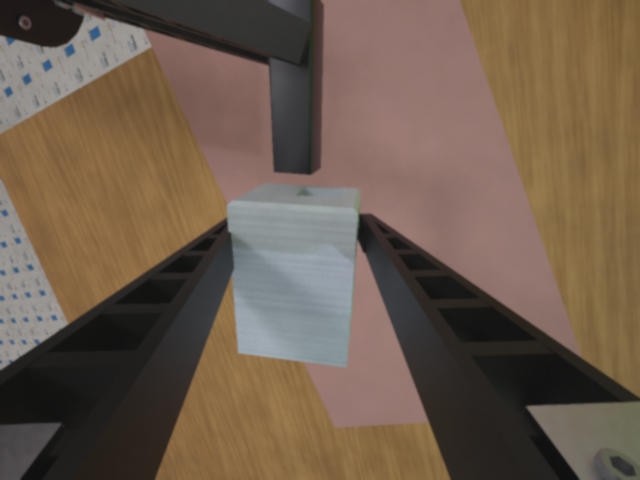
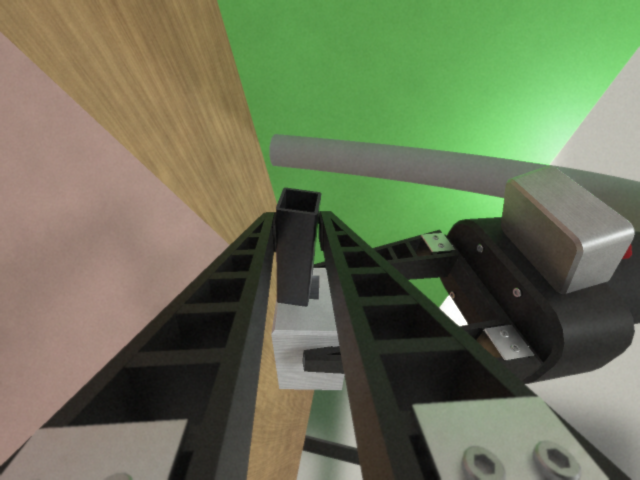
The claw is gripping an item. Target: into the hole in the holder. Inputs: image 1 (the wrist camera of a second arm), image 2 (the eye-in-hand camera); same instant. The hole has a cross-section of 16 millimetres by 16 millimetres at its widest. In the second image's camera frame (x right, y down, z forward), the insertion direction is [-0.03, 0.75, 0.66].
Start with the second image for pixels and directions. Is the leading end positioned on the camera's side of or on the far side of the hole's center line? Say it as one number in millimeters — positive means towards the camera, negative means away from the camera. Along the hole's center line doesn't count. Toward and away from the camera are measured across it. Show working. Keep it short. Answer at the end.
The second image: leading end at (294, 292), hole at (304, 286)
The first image: leading end at (298, 169), hole at (320, 192)
Let g be the gap along the axis, d the offset away from the second image's camera, and s the offset to the right in the second image
s ≈ -4.8 mm
In the second image it looks -2.6 mm out along the axis: 0.64 g + 0.77 d + 0.02 s = -2.6
In the first image it looks 8.3 mm out along the axis: 0.98 g - 0.01 d - 0.2 s = 8.3
Solving: g = 7.4 mm, d = -9.4 mm
Final answer: 9.4
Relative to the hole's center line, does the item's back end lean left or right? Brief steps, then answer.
Leading end at (294, 292)
50 mm back along its center line: (299, 208)
If it were straight, that would be at (290, 208)
The difference has a component of 8.3 px right
At about 2.66 px/mm, that's 8.3 / 2.66 = 3.1 mm
Its back end leans asin(3.1 / 50) = 4° that way, so its leading end points left
Final answer: Right
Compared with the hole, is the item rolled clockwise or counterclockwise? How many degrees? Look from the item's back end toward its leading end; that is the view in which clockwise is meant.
Clockwise, 6°
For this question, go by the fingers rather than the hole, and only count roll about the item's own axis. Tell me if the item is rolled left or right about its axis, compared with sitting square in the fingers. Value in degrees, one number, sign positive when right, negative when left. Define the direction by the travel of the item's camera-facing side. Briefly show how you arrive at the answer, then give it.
Across its leading end, its midline runs from (279, 290) to (310, 294)
Square in the fingers, that would run from (279, 292) to (310, 292)
So it's rolled about 10° left
Final answer: -10
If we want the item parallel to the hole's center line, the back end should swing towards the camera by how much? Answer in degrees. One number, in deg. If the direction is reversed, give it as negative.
0
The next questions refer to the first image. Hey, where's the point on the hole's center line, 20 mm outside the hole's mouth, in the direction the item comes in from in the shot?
(322, 136)
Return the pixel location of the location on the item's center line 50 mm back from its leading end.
(296, 13)
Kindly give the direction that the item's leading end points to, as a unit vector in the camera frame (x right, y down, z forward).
[-0.02, 0.91, 0.40]
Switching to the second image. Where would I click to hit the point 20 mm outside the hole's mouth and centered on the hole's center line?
(303, 259)
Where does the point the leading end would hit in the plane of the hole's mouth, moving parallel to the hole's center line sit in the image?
(295, 301)
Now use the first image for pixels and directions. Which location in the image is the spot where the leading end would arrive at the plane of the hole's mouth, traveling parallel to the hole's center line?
(298, 188)
